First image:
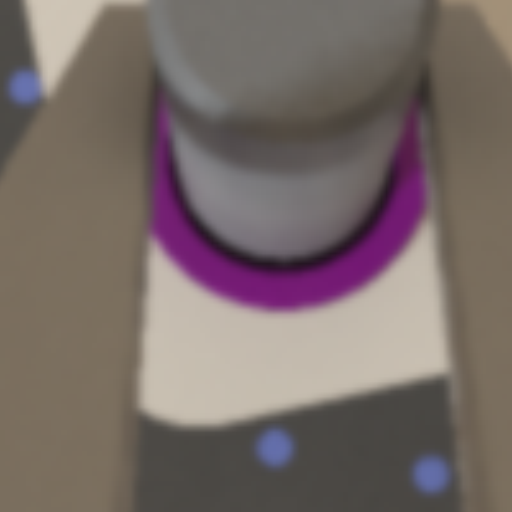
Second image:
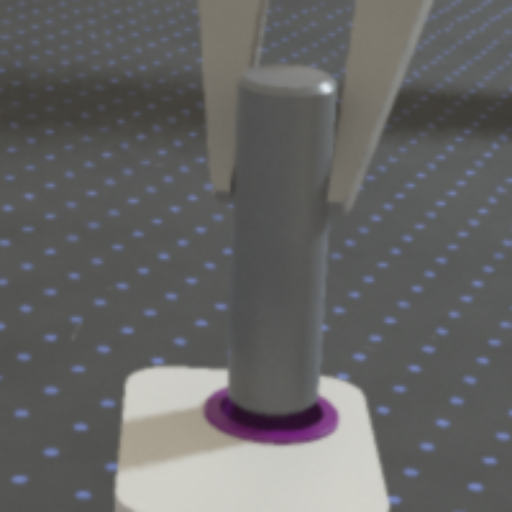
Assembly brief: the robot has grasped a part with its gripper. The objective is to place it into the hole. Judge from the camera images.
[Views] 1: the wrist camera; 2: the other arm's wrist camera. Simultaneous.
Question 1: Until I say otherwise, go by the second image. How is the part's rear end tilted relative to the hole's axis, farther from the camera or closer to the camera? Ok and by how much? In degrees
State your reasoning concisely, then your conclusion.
If it were straight, the part would be seen about 66° from end-on
It's seen about 64° from end-on
Its rear end leans 66 - 64 = 2° closer to the camera, so its leading end points farther from the camera
Final answer: closer, 2°
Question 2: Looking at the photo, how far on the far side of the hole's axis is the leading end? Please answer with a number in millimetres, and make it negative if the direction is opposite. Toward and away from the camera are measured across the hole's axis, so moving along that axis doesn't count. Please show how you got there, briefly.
Leading end at (272, 398), hole at (271, 409)
Gap along the axis ≈ 2.4 mm
Pushed straight in, it lands at (271, 408)
Its miss has a component of 0.4 px farther from the camera
Scale that way ≈ 2.03 px/mm
Offset = 0.4 / 2.03 = 0.2 mm
Final answer: 0.2
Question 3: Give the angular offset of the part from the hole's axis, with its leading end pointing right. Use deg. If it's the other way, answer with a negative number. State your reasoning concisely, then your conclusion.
Leading end at (272, 398)
50 mm back along its center line: (283, 160)
If it were straight, that would be at (295, 157)
The difference has a component of 11.2 px left
At about 5.3 px/mm, that's 11.2 / 5.3 = 2.1 mm
Its rear end leans asin(2.1 / 50) = 2° that way, so its leading end points right
Final answer: 2
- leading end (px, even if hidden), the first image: (282, 154)
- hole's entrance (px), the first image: (282, 155)
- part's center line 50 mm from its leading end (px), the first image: (289, 44)
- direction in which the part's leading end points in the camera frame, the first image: [0.00, 0.30, 0.95]
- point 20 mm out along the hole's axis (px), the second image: (280, 317)
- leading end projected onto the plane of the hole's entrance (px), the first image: (282, 157)
